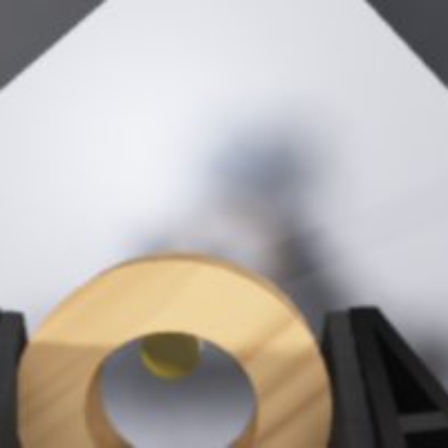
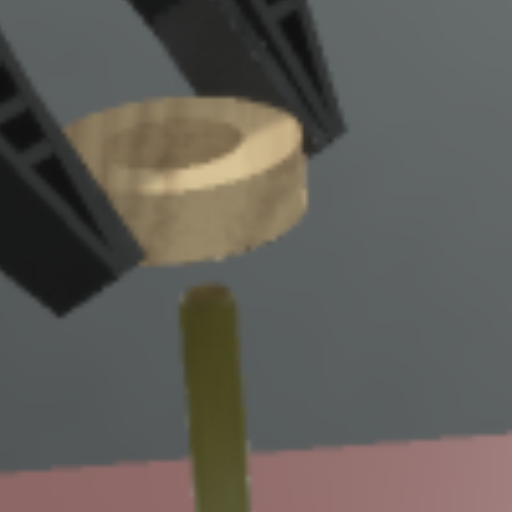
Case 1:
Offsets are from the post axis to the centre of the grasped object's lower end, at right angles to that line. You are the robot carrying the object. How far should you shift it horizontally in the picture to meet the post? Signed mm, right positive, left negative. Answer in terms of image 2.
+2 mm
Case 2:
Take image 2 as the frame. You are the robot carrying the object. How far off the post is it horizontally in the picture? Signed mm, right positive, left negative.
-2 mm
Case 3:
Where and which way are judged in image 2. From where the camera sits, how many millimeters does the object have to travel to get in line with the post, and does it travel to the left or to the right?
2 mm, to the right
